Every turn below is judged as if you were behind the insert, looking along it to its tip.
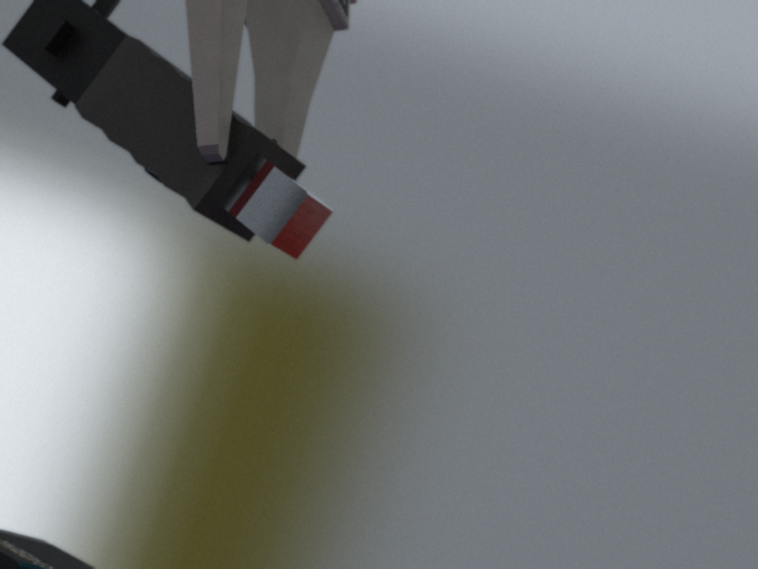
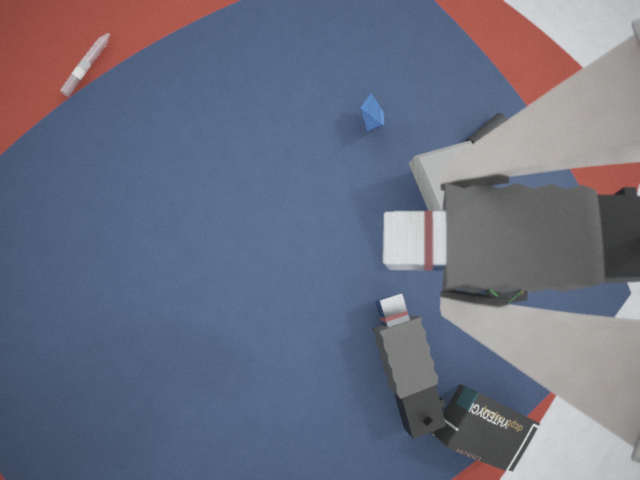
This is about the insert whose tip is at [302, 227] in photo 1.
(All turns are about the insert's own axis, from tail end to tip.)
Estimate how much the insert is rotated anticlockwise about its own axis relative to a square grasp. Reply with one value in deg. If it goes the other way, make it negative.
-11
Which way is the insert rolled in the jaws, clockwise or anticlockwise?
clockwise
